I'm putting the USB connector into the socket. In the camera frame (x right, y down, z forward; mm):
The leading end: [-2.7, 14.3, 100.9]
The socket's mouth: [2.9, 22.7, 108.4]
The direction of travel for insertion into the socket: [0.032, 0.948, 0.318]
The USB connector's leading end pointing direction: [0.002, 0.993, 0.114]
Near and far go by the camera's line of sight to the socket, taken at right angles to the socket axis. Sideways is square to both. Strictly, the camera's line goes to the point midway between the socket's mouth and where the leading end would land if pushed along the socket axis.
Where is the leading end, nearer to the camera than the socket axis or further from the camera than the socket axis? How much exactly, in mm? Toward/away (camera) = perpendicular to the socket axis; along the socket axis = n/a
nearer, 4.3 mm
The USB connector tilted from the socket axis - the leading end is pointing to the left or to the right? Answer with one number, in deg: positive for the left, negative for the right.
2
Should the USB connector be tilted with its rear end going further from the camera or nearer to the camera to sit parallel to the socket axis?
nearer
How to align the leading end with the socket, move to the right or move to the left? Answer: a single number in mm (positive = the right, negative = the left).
5.3
